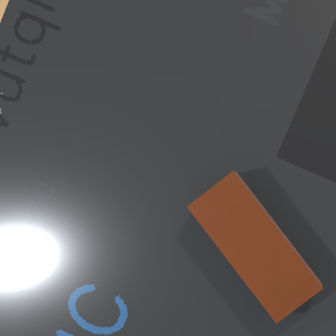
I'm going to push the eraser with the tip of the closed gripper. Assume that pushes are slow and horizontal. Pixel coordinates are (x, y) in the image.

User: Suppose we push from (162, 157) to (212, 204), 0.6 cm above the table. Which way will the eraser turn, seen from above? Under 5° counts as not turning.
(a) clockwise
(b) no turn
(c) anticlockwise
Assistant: b
